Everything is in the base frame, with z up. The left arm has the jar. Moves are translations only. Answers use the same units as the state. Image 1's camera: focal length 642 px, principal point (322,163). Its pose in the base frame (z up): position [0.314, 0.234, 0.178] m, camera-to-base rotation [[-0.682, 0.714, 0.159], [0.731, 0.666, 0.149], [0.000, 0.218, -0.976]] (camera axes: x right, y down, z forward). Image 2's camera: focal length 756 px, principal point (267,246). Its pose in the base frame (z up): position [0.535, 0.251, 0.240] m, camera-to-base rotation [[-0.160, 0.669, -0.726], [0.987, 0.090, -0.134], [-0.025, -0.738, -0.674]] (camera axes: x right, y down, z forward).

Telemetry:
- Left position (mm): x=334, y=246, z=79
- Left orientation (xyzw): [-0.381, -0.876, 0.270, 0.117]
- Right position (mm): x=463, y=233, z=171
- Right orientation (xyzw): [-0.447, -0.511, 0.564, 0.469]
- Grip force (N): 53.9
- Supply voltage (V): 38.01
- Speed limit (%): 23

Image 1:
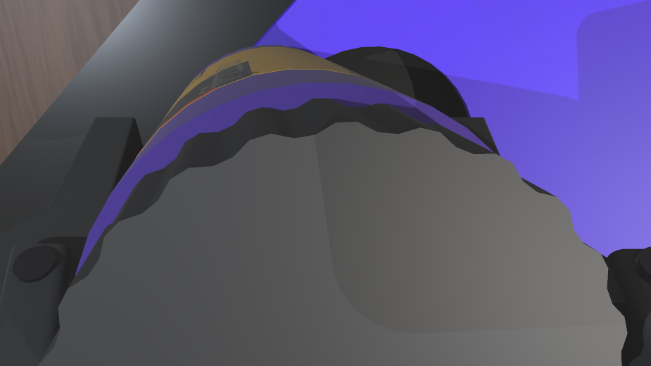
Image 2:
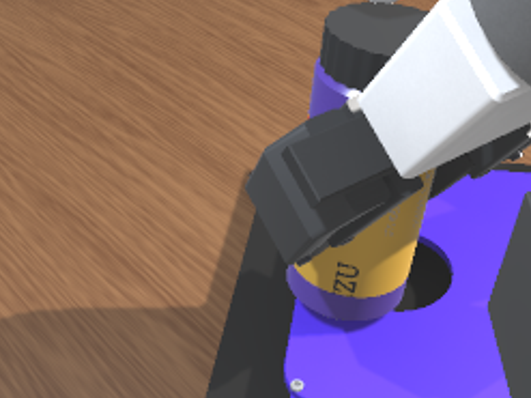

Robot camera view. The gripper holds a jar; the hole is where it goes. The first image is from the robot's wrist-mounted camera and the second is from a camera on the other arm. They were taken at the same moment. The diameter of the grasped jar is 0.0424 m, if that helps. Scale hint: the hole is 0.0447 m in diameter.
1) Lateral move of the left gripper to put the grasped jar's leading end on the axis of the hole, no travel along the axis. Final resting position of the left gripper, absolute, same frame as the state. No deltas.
x=320, y=263, z=79
